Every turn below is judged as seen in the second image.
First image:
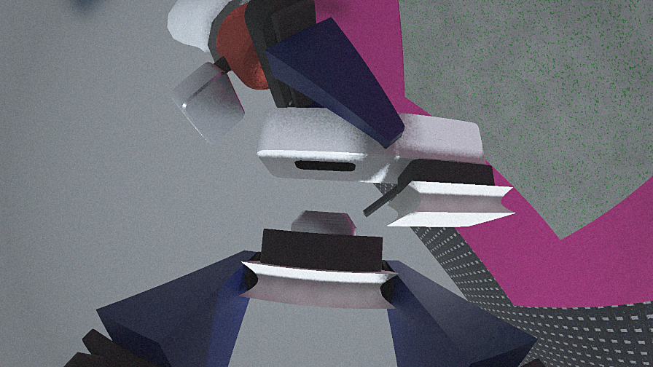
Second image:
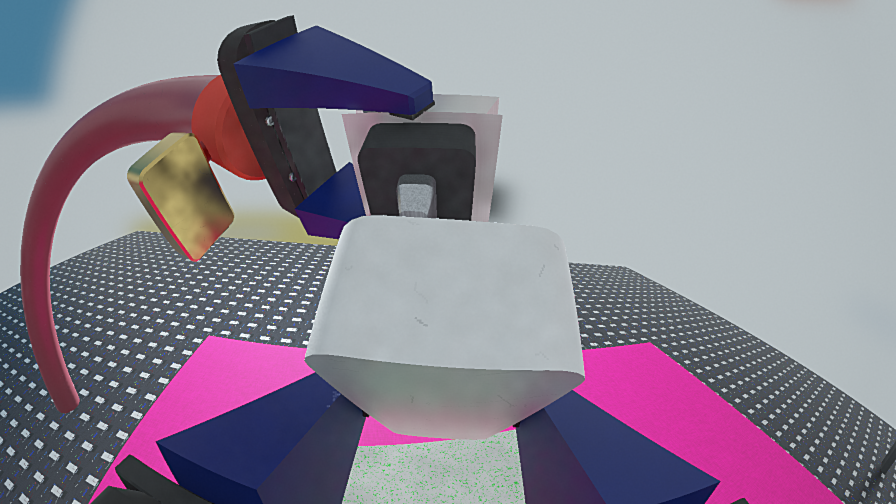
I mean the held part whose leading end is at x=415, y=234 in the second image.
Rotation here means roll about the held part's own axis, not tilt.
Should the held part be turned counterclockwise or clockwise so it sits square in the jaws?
counterclockwise
